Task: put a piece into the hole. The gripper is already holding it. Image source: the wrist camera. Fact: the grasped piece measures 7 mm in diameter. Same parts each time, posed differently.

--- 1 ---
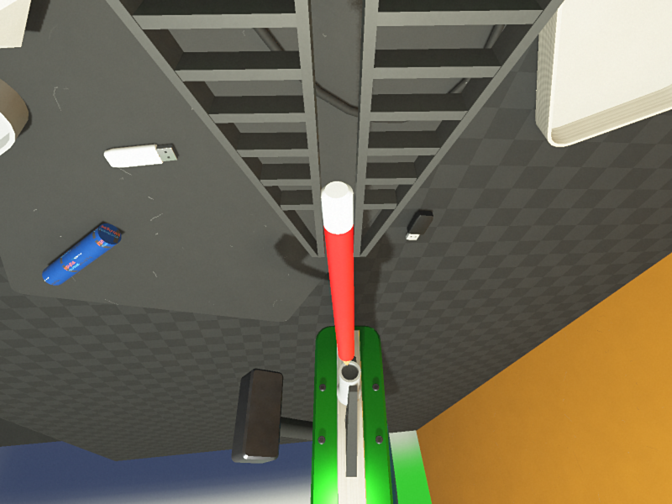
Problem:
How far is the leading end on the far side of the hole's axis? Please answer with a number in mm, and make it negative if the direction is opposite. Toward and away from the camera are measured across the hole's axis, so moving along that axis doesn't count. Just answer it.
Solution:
-1.1
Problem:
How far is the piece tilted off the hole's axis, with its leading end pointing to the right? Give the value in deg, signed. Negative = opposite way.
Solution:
1.8
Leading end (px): (347, 365)

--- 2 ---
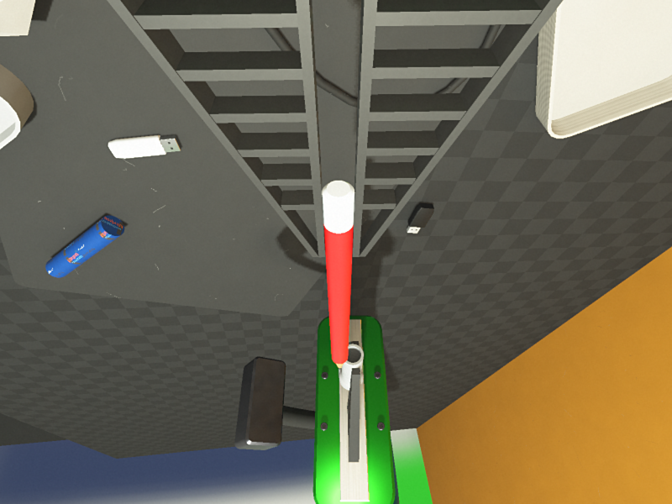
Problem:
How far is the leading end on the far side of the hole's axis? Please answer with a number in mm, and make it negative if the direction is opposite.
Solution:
-10.6
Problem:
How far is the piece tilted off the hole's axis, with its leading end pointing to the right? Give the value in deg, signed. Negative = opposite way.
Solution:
0.0
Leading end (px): (339, 368)

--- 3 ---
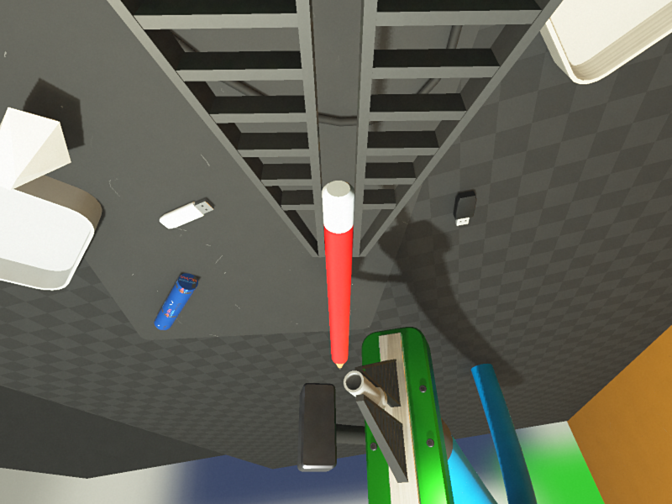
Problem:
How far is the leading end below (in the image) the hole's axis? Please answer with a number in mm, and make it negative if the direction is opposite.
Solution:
-0.2
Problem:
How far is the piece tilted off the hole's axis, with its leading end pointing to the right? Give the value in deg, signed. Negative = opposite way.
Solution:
-21.2
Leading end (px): (339, 368)

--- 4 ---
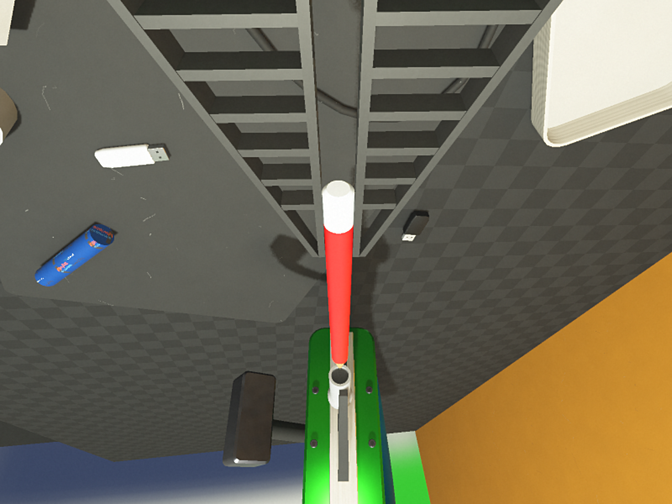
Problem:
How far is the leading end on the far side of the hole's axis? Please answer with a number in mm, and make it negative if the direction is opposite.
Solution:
0.0
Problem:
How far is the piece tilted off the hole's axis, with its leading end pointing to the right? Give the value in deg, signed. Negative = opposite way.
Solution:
0.0
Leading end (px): (339, 368)

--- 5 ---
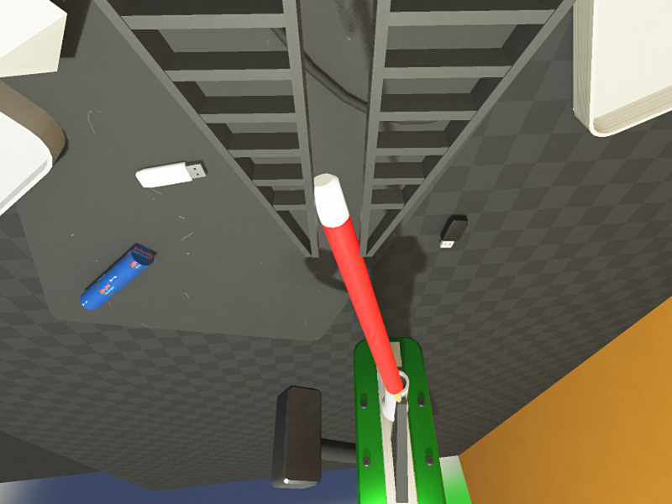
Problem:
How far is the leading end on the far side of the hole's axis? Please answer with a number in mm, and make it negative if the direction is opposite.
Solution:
-10.1
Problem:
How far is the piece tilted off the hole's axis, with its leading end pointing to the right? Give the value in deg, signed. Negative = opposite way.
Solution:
11.1
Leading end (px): (400, 403)

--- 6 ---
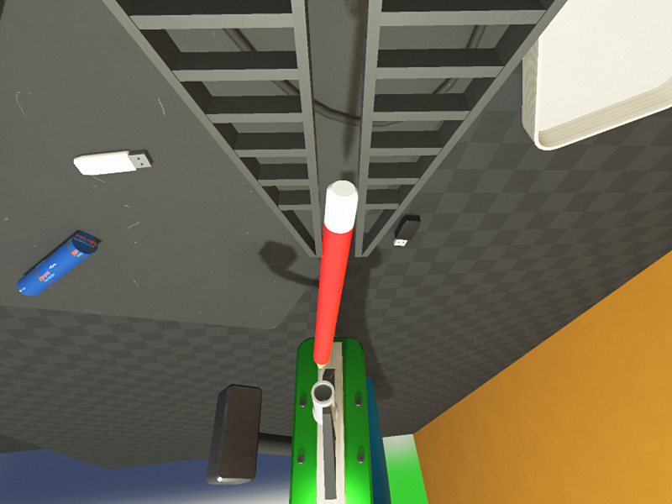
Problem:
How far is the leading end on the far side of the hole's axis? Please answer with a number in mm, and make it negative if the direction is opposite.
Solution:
8.5
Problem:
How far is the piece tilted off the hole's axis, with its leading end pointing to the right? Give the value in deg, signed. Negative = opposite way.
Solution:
-5.0
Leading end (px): (320, 369)

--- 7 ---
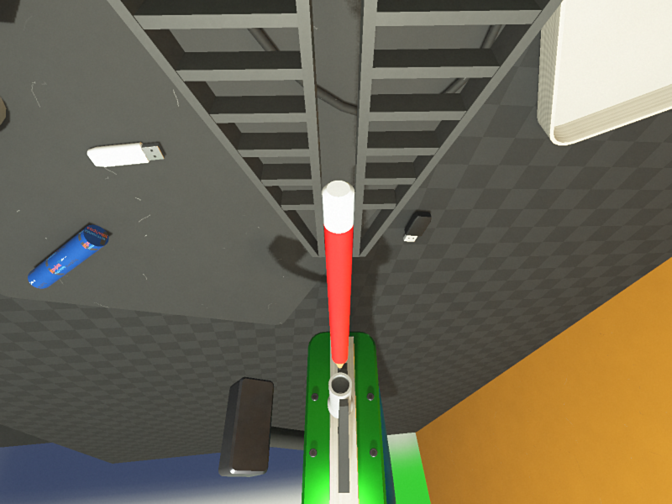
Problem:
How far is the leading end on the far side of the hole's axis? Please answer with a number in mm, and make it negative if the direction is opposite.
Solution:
6.1
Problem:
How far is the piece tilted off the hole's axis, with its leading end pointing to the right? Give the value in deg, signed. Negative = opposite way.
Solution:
0.0
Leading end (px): (339, 368)

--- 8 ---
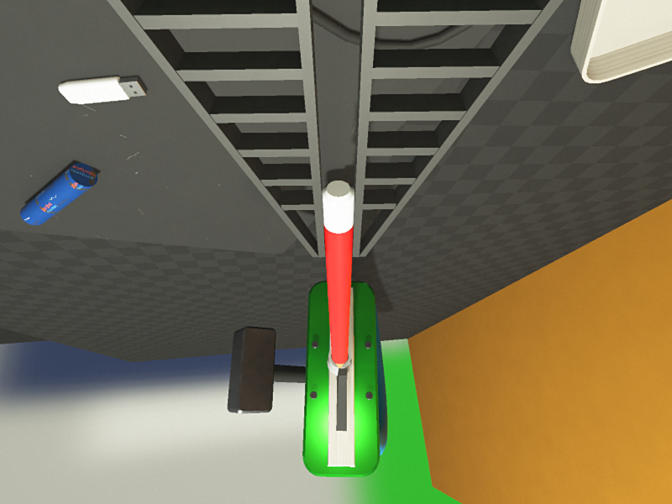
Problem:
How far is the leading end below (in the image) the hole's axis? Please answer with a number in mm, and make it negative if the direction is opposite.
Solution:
6.2
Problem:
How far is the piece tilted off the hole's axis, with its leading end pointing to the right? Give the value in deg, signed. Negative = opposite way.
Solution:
0.4
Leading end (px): (339, 368)
